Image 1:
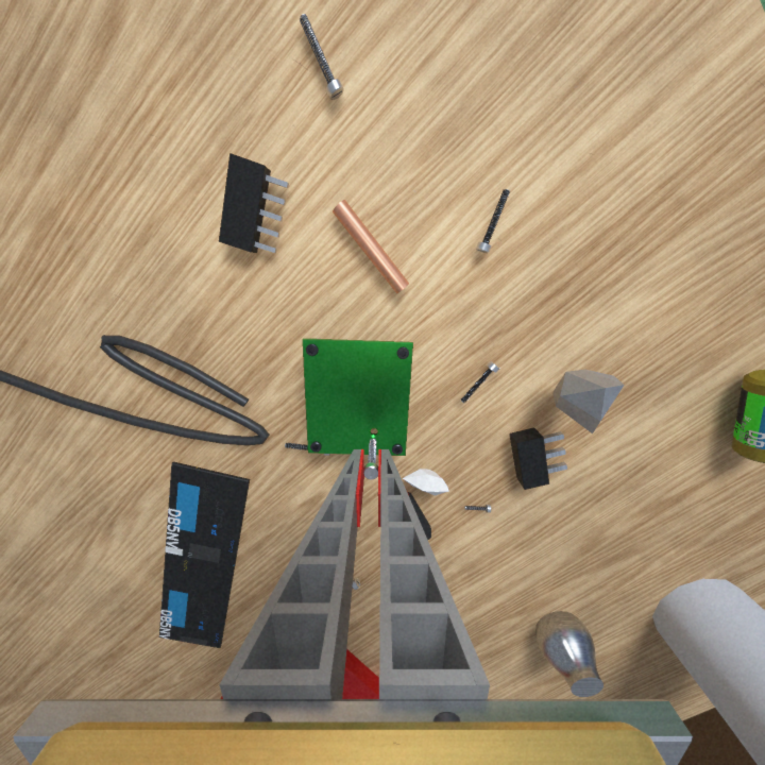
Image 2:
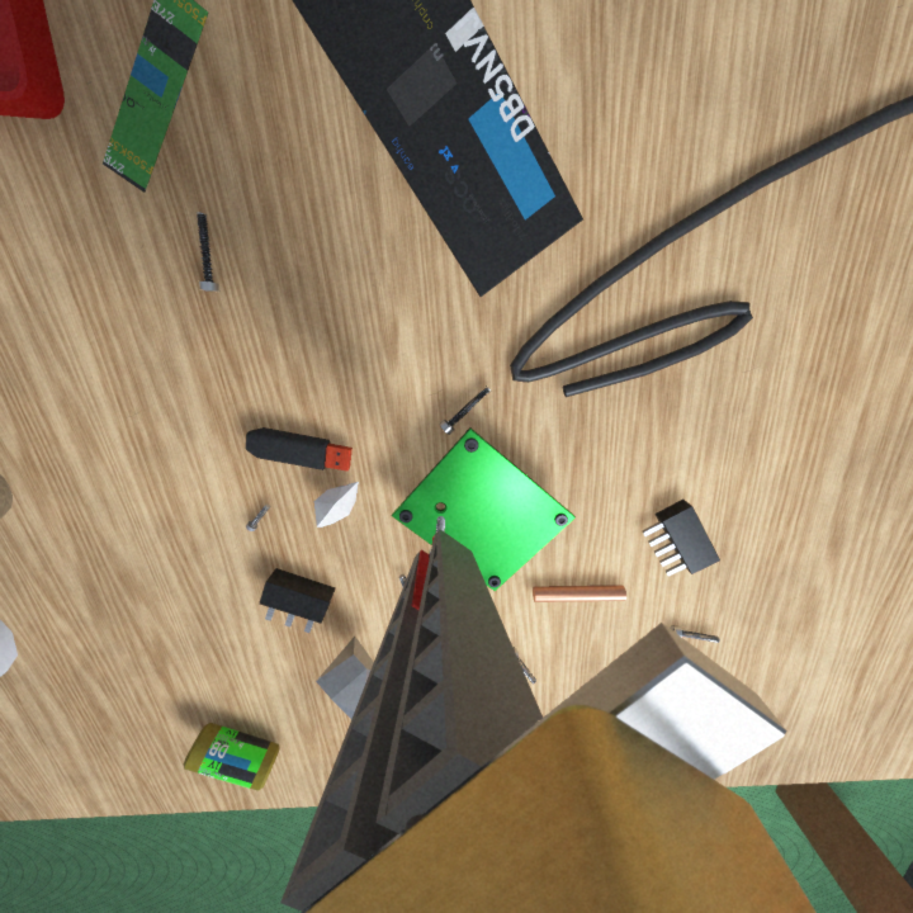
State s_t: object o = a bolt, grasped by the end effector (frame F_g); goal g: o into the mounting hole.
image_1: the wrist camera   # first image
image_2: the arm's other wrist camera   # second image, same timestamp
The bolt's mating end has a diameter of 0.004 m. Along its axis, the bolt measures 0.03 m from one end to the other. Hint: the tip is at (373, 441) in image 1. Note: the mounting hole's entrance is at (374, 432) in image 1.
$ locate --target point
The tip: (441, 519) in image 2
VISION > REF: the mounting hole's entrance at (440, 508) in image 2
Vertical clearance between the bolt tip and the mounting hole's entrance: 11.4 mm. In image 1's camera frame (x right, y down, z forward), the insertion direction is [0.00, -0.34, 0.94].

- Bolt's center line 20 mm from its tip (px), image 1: (371, 461)
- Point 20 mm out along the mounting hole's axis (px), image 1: (373, 450)
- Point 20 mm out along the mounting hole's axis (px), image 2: (438, 528)
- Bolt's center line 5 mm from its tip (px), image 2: (440, 524)
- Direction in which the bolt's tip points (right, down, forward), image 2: [0.00, -0.34, 0.94]
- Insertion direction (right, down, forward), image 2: [0.00, -0.34, 0.94]
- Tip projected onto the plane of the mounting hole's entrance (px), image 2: (441, 508)
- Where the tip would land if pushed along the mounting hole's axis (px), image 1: (373, 431)
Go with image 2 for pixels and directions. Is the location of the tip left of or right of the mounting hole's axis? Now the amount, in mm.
0.7 mm right
